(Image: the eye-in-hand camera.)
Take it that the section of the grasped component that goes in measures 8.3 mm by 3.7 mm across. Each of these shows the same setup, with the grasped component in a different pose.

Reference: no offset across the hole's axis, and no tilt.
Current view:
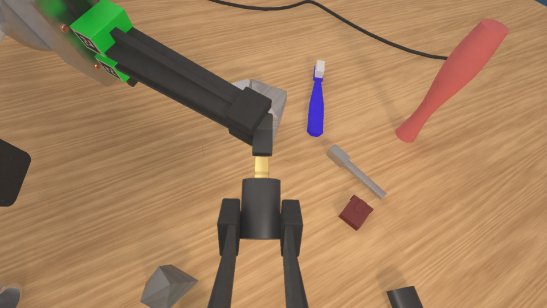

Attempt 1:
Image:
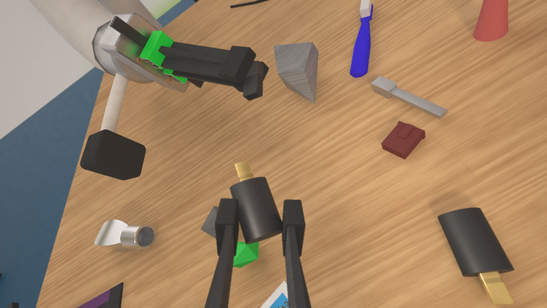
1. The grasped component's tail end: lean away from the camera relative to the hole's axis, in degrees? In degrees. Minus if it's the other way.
-9.0
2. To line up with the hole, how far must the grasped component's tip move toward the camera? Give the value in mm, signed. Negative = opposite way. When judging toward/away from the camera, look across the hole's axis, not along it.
-1.8
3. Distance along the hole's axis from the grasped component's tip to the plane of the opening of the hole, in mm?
47.9 mm

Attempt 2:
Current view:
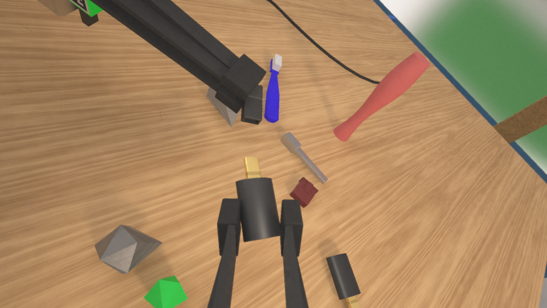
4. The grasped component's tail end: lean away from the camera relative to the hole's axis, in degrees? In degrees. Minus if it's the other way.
1.9
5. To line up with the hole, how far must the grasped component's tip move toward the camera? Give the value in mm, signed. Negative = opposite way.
-1.6
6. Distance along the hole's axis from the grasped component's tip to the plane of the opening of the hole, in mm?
24.8 mm

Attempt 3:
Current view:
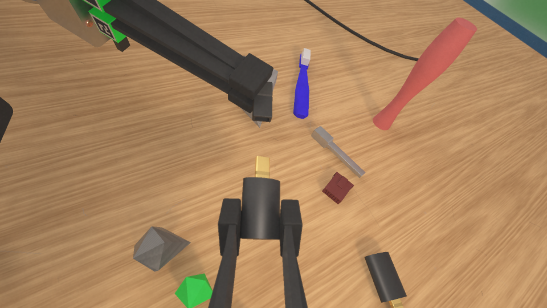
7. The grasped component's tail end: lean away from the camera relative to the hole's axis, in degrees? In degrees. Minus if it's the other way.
1.0
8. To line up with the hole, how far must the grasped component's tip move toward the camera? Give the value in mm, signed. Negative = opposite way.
0.8
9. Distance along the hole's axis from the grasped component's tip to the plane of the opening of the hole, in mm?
24.8 mm

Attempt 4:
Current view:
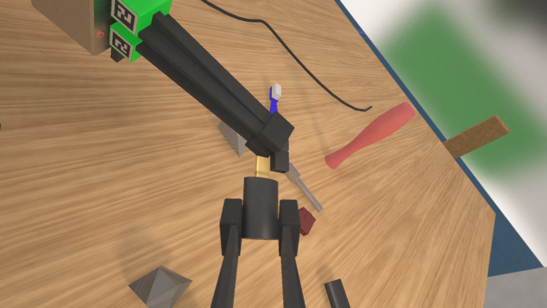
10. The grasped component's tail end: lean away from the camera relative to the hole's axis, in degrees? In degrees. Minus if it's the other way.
0.0
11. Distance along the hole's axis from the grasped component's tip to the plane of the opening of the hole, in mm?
1.7 mm

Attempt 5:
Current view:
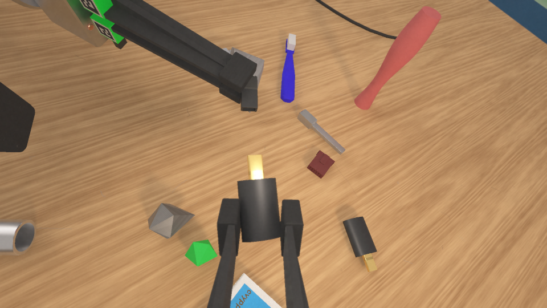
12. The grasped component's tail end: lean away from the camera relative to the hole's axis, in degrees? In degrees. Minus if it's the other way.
8.0
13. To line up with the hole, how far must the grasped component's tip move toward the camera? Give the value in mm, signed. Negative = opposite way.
-32.1
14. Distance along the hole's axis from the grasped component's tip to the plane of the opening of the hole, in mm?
43.5 mm

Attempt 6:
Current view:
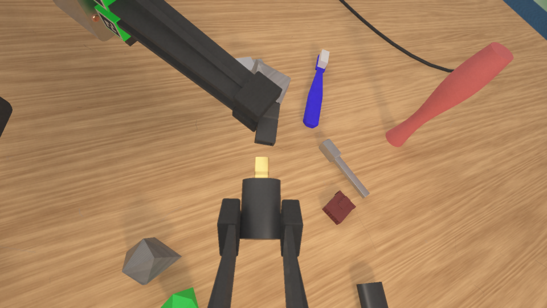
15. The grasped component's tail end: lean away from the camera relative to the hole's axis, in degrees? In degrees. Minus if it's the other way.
-4.8
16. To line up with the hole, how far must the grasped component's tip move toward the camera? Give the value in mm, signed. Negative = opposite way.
2.9
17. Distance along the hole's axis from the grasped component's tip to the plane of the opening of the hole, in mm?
8.2 mm

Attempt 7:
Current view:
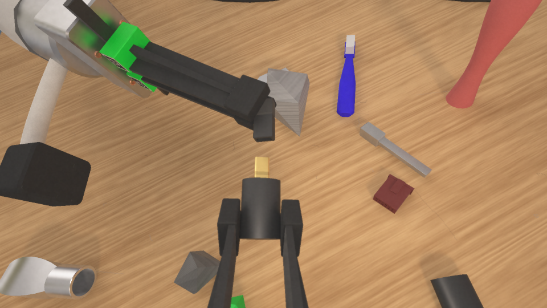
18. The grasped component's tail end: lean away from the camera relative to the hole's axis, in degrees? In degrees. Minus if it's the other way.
-1.1
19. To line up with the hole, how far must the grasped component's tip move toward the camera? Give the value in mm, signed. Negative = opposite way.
3.3
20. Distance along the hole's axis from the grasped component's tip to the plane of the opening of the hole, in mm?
10.3 mm
